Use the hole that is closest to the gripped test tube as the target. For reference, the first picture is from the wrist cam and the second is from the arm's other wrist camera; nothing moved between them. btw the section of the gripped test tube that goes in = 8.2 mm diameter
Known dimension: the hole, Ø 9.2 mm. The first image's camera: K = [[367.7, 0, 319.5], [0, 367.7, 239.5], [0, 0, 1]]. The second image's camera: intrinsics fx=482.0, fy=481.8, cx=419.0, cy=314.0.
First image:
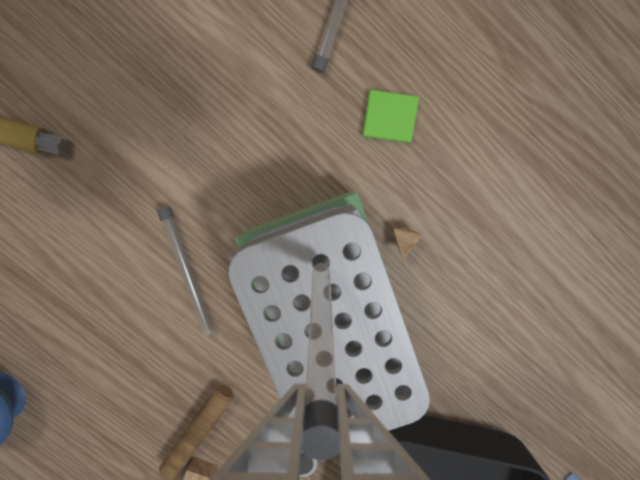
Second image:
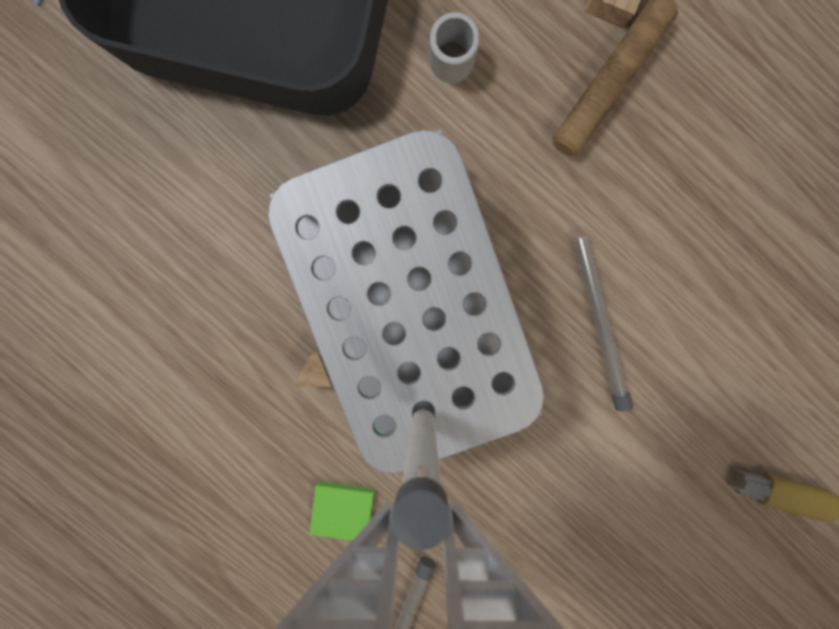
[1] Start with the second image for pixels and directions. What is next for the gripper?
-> Swing the gripped test tube's back end 8° away from the viewer, pivoting on its tip. Move the gripped test tube 0.6 mm away from the viewer. Then push it straight in.
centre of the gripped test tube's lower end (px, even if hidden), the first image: (321, 270)
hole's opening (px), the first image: (320, 262)
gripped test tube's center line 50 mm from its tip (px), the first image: (321, 326)
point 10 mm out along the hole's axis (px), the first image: (320, 267)
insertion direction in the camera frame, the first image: [0.01, -0.17, 0.98]
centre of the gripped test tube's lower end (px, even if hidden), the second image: (423, 420)
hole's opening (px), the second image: (423, 412)
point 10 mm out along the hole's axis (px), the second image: (423, 420)
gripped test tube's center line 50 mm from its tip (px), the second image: (422, 451)
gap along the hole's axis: 12.3 mm
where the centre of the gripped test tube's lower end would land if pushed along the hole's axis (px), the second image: (423, 410)
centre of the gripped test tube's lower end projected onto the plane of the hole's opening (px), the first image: (321, 264)
